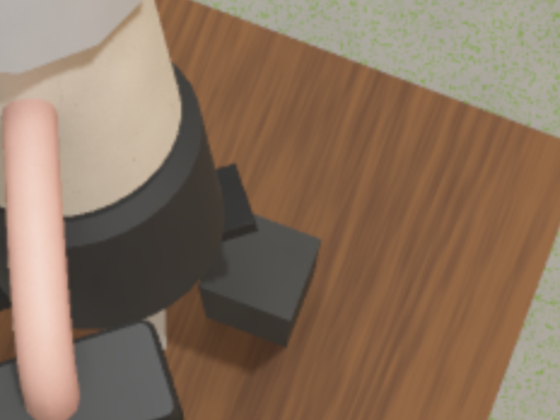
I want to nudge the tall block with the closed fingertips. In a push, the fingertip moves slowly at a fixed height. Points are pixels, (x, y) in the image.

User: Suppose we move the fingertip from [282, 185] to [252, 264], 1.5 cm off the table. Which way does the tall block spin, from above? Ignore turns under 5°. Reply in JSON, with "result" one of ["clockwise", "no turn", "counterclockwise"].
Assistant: {"result": "counterclockwise"}
